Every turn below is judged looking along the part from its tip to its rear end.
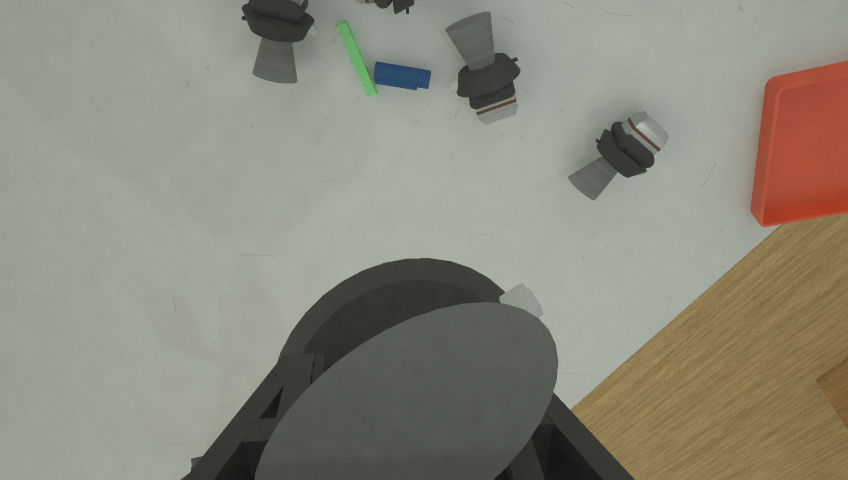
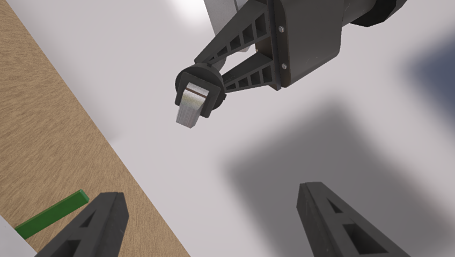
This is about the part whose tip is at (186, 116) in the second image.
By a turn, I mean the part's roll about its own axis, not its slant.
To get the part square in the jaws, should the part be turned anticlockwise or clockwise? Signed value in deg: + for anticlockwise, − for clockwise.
30

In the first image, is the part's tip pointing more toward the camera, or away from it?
away

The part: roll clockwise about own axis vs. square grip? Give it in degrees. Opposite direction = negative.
30
